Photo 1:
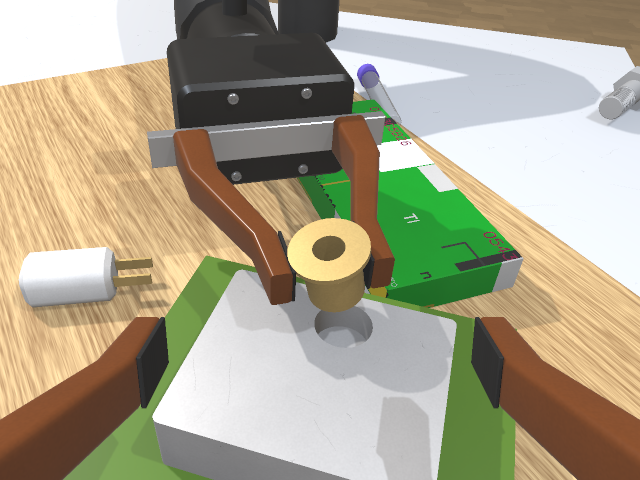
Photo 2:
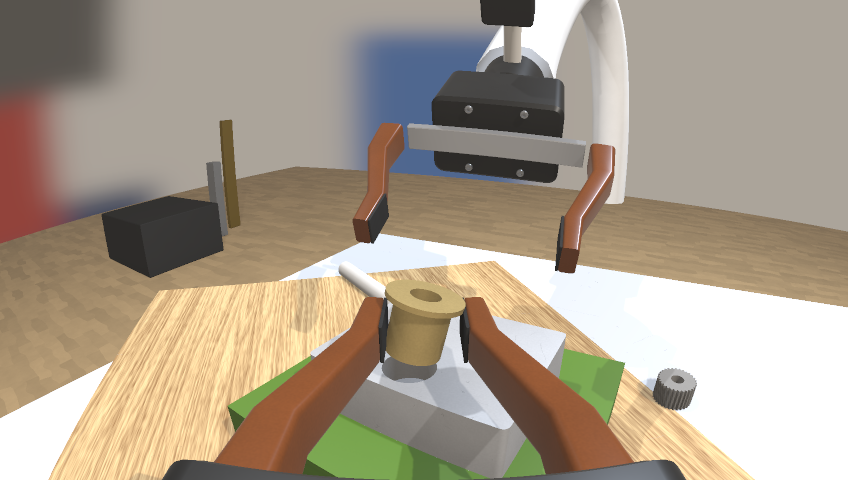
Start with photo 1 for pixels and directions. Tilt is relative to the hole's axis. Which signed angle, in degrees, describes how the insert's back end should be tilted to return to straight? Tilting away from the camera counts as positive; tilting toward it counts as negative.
+8°
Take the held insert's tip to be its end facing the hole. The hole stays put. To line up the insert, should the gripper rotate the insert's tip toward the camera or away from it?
Rotate the tip 8° toward the camera.
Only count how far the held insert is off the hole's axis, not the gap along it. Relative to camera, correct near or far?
Near
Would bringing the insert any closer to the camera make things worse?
No
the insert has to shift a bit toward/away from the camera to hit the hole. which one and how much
toward, 6 mm
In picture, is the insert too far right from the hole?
No
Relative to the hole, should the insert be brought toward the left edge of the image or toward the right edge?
It should be brought toward the right edge.
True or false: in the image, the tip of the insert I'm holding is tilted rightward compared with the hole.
True
